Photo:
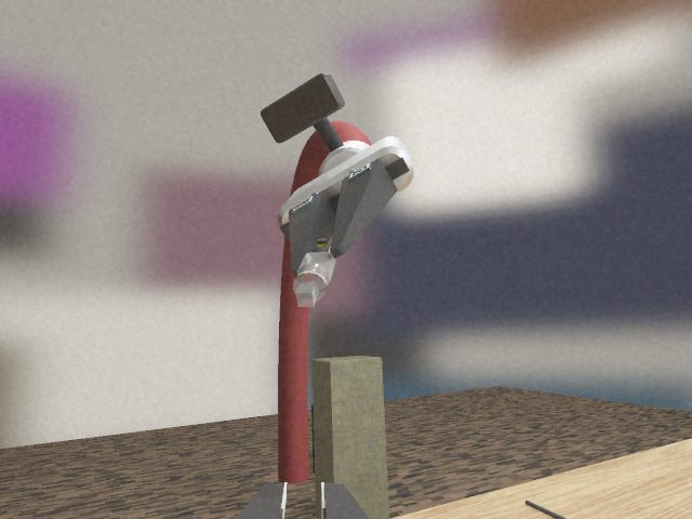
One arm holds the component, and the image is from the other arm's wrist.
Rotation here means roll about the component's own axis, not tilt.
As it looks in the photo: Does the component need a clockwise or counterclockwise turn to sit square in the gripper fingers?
Counterclockwise

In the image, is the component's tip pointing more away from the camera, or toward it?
Toward

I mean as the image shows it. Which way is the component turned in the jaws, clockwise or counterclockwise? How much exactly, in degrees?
Clockwise, 25°
